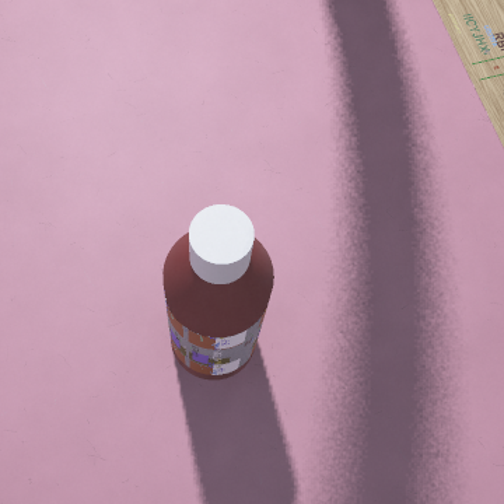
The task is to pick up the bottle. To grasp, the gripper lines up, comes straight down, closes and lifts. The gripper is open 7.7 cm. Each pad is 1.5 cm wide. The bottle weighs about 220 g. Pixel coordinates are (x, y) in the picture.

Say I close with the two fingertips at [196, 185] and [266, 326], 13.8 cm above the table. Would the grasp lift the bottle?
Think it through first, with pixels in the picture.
Way in: clear.
The fingers overlap it by 2.5 cm from their tips.
Width at the pads: 2.7 cm
Once gripped, the pads press on it head-on.
Weight: about 220 g
Center of mass: [216, 304], 0.5 cm horizontally from the middle of where it's gripped
The pads can hold that.
Answer: Yes.
